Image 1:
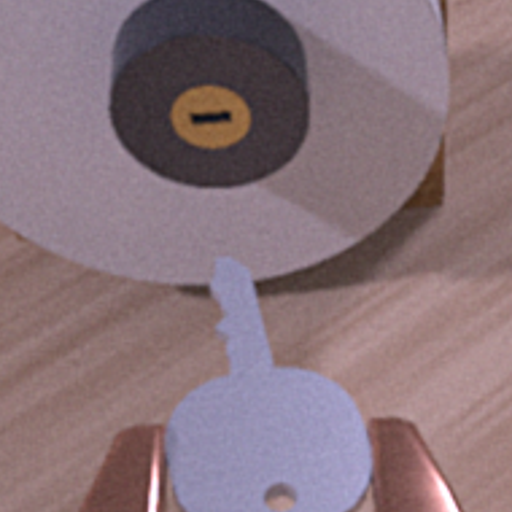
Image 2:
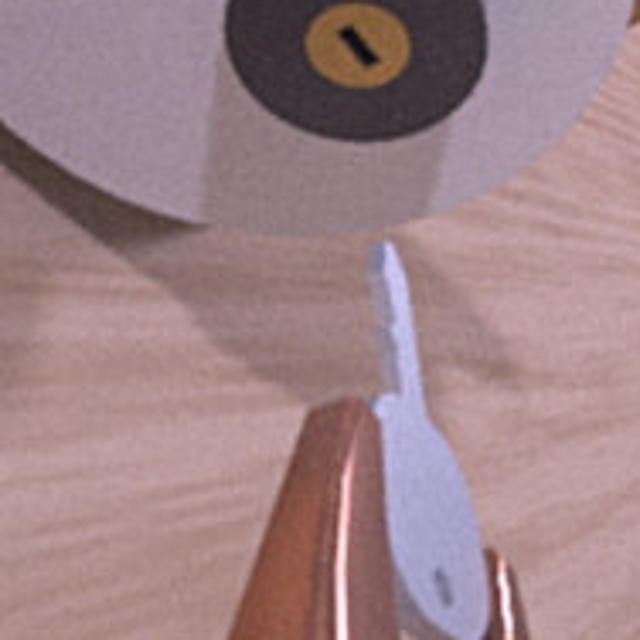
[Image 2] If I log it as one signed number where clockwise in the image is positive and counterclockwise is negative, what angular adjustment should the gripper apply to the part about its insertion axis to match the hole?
-6°

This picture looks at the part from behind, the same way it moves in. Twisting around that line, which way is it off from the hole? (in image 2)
Clockwise.

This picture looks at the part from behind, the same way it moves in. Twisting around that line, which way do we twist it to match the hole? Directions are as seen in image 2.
Counterclockwise.

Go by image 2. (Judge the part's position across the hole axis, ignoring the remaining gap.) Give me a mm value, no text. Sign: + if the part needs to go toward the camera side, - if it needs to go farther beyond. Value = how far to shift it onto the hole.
0.9

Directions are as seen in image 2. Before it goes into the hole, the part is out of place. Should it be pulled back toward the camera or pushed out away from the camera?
Pulled back

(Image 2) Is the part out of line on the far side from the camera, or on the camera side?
On the far side from the camera, 0.9 mm.

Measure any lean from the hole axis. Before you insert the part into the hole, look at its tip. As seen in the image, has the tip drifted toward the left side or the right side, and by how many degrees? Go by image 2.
The left side, 6 degrees

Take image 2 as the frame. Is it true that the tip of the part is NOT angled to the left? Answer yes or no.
no

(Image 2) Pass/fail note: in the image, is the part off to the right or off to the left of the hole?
Off to the right

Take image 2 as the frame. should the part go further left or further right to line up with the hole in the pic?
further left

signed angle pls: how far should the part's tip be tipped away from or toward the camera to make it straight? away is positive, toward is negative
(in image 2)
+8°

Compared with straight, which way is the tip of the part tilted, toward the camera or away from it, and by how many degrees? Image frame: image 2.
Toward the camera, 8°
